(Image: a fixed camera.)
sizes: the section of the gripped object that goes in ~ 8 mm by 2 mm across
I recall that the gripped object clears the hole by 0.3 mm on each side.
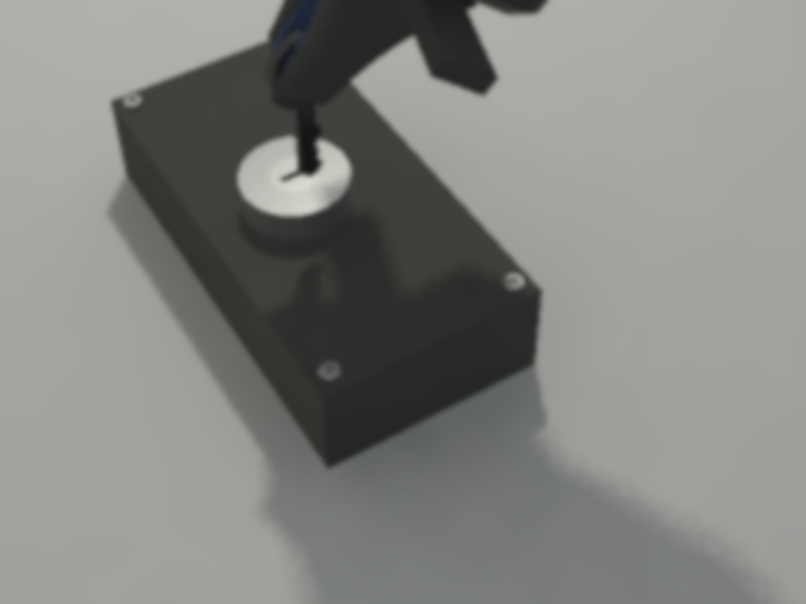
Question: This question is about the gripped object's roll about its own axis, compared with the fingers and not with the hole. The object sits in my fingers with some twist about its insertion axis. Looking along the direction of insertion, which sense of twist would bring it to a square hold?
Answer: Clockwise
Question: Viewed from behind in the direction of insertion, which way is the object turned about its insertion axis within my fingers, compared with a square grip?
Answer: Anticlockwise
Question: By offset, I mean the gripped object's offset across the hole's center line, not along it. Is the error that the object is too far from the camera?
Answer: No
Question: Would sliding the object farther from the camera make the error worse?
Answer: No
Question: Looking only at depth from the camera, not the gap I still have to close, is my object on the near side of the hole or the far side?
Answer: It's on the near side.
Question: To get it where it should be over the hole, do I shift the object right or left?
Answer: left
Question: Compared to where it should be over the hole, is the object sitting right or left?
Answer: right
